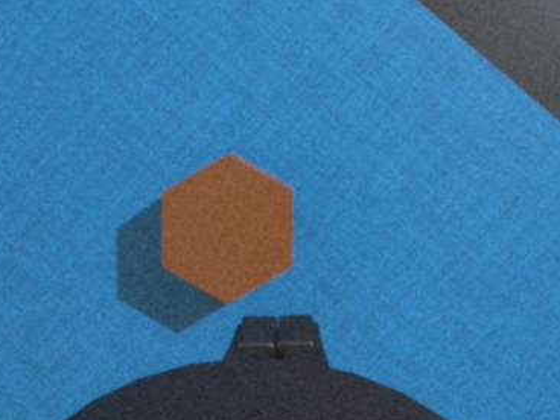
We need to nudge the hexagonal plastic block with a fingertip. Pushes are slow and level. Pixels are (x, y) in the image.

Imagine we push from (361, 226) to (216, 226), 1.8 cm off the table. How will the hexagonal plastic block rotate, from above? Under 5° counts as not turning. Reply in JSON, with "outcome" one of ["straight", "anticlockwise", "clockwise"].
{"outcome": "straight"}
